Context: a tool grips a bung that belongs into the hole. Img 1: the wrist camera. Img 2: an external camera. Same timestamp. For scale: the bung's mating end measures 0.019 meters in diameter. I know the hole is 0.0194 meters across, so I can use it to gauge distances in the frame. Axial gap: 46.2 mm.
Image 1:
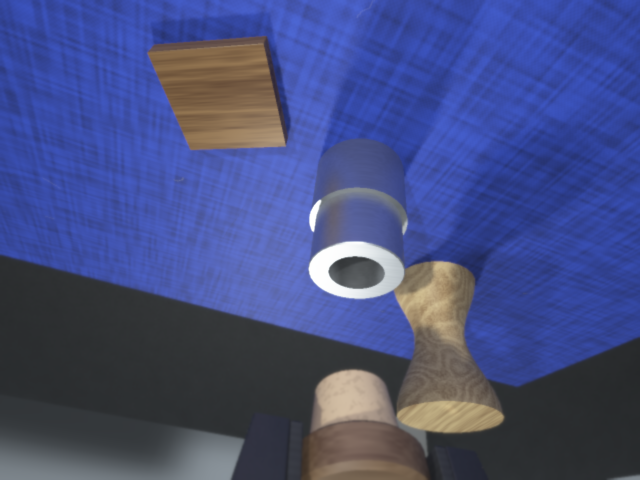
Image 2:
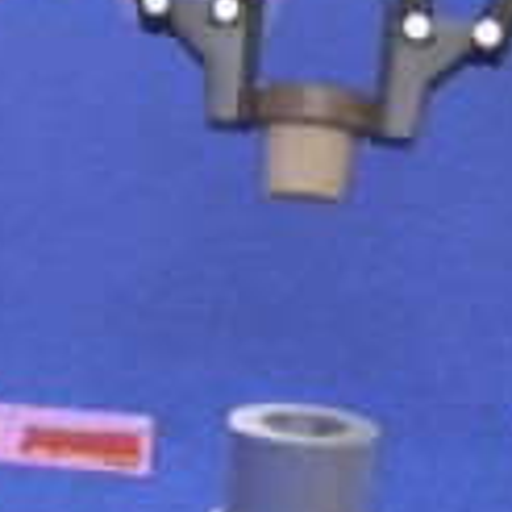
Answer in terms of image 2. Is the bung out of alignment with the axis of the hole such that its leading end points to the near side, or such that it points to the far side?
Near side
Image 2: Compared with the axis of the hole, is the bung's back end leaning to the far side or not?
Yes
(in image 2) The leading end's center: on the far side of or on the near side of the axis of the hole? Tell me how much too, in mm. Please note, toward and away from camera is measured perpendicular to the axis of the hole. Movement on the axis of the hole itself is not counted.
16.6 mm to the far side
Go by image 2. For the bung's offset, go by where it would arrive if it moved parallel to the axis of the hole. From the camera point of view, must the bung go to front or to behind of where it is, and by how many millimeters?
To front, 16.6 mm
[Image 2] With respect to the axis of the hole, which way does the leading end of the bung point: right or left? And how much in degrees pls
0.6° left
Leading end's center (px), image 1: x=351, y=394
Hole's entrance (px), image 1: x=356, y=273
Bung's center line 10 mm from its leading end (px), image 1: x=354, y=436
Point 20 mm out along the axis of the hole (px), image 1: x=354, y=326
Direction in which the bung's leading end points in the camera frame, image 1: [-0.01, -0.51, 0.86]
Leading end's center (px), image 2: x=303, y=197
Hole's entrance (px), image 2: x=304, y=423
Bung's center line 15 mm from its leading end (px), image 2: x=310, y=129
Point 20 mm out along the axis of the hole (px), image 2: x=314, y=333
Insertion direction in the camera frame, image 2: [-0.08, 0.96, 0.26]
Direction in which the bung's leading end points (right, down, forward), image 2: [-0.12, 0.99, -0.07]
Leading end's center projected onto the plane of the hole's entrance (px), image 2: x=282, y=402
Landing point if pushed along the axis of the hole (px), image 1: x=357, y=240
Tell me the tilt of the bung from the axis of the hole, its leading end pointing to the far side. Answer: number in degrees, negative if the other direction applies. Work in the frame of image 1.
+18.2
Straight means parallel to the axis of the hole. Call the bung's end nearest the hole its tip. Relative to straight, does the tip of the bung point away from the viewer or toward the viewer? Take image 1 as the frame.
away
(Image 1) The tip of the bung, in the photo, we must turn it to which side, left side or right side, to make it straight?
right
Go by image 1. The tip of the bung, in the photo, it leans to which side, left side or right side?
left
